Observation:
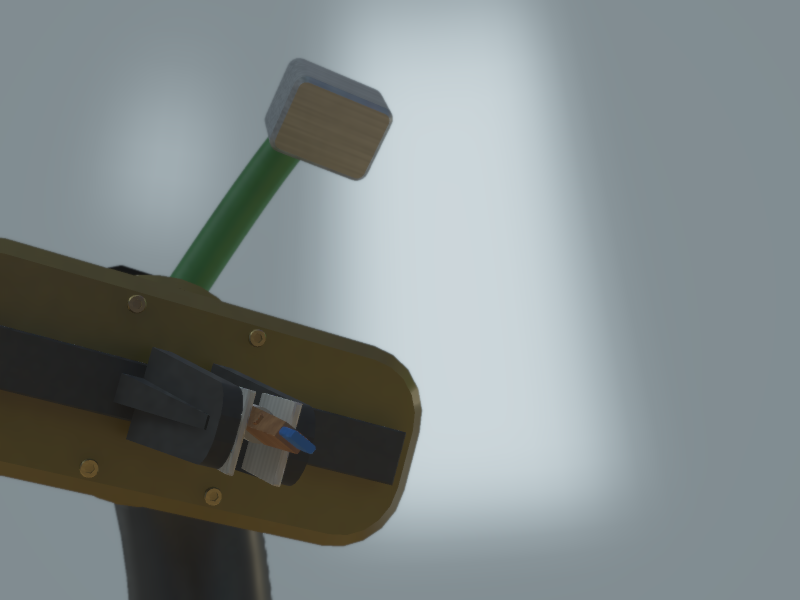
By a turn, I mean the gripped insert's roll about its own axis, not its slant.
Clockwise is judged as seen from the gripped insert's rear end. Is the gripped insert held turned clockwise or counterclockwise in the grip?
Counterclockwise

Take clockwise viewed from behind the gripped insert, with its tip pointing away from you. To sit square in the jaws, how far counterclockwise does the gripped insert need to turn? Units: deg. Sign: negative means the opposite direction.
-24

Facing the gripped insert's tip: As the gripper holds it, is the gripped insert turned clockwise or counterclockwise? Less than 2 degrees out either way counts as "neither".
Clockwise
